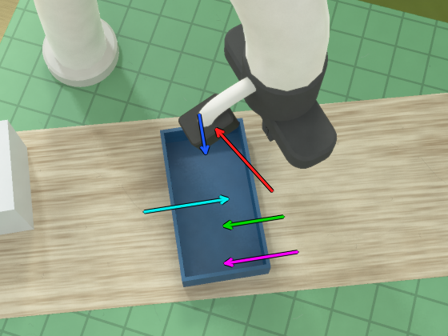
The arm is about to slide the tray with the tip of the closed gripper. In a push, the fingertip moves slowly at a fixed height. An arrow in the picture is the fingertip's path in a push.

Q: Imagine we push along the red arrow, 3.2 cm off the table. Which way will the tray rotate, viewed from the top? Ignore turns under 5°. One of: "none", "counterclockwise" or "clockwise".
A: counterclockwise
